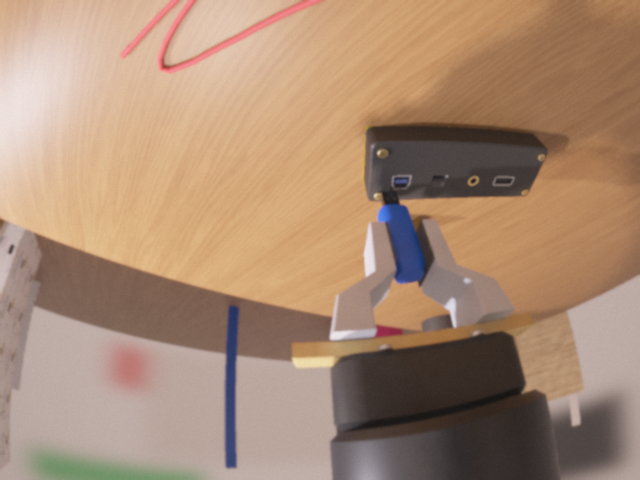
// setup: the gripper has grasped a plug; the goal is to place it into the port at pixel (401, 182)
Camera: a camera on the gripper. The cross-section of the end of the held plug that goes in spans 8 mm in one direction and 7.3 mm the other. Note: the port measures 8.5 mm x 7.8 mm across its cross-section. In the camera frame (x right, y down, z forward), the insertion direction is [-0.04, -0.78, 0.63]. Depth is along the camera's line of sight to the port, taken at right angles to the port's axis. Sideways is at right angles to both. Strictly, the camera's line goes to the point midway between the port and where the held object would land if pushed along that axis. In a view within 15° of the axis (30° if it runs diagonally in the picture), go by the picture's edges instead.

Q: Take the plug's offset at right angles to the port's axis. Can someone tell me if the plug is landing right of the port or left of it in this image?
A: It's landing left of it.

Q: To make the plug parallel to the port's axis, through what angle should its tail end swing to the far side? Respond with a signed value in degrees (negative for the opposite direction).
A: -1

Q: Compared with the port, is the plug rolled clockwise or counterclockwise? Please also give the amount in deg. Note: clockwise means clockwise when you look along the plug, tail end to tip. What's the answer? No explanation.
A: clockwise, 2°

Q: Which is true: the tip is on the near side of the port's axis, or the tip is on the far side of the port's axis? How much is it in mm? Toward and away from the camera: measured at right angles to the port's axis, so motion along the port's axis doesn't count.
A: far side, 4 mm

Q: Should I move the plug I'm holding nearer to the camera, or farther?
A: I should move it nearer.

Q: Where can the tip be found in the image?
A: (387, 196)

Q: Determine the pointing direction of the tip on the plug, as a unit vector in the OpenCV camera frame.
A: [-0.05, -0.78, 0.62]

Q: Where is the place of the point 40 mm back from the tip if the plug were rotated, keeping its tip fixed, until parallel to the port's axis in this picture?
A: (404, 260)

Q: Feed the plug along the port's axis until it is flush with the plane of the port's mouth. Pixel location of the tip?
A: (386, 192)

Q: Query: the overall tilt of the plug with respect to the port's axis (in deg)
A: 1°
